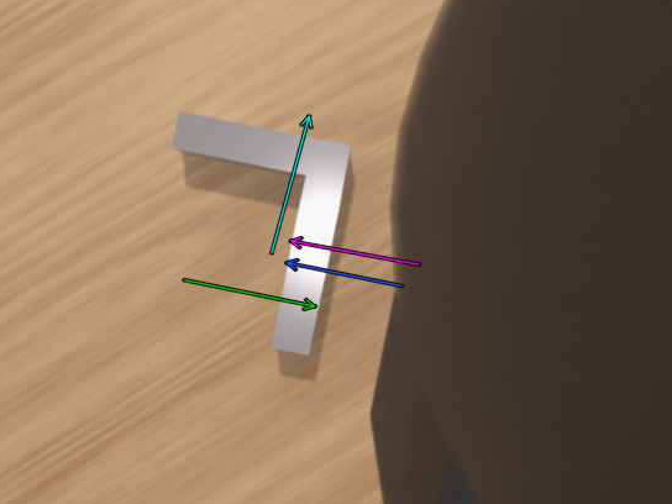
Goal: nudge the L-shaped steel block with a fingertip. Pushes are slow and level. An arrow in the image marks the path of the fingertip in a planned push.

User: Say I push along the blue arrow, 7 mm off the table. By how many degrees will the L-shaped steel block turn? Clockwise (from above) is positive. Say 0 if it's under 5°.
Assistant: 15
